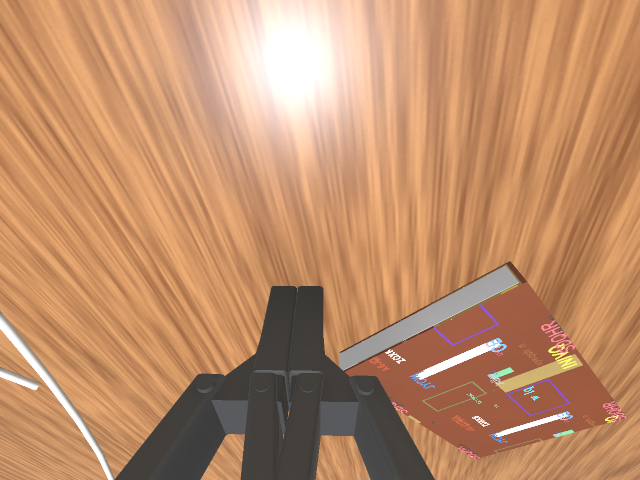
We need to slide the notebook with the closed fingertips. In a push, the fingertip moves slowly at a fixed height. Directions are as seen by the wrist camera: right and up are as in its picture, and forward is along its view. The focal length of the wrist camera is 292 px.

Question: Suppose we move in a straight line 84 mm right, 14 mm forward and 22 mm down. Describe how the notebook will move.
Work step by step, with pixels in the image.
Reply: The push goes from (298, 306) to (490, 348).
In the image, it goes mostly right.
The center of mass is at (488, 386).
The push's line passes above the center of mass.
Pushing right, above the center of mass, turns it clockwise.
Answer: It slides, and turns clockwise by about 15° (seen from above).

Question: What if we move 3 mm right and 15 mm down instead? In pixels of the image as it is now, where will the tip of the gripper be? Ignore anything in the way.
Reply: (306, 344)

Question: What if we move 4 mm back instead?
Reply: (298, 308)
